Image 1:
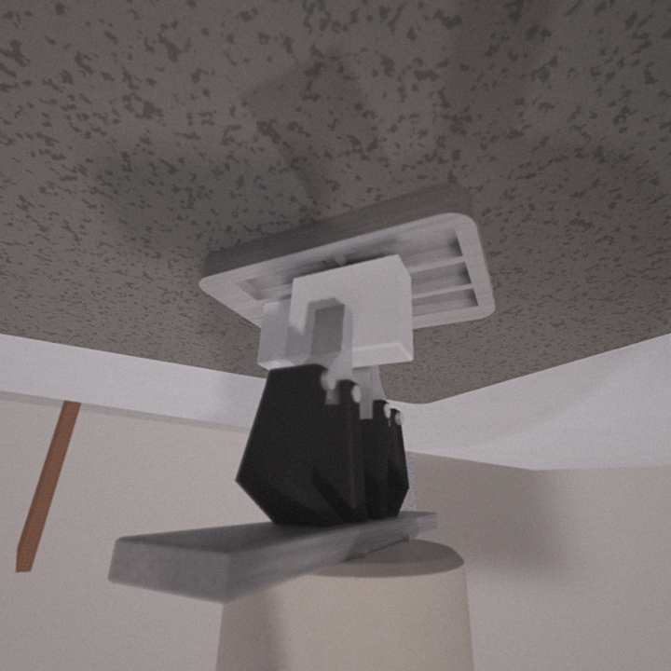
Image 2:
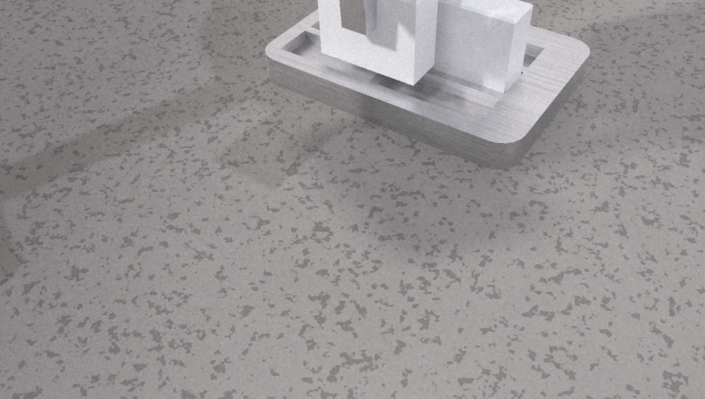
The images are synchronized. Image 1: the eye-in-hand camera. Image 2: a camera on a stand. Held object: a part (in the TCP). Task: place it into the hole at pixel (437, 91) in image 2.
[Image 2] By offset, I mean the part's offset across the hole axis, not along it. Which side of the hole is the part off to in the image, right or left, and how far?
Left, 21.2 mm
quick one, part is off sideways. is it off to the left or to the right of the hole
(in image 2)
to the left
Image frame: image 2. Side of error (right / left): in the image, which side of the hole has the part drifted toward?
Left
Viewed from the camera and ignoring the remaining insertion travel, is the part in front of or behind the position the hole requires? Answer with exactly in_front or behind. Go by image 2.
behind
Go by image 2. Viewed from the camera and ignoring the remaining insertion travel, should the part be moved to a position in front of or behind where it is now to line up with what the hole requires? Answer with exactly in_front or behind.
in_front
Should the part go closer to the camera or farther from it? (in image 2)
Closer
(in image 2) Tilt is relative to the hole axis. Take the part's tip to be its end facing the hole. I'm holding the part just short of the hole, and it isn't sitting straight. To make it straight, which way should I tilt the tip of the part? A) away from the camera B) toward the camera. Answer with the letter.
B
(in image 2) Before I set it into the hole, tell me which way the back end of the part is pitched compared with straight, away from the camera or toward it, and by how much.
Toward the camera by 2°
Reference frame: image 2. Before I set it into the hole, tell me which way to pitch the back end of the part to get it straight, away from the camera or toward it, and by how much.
Away from the camera by 2°
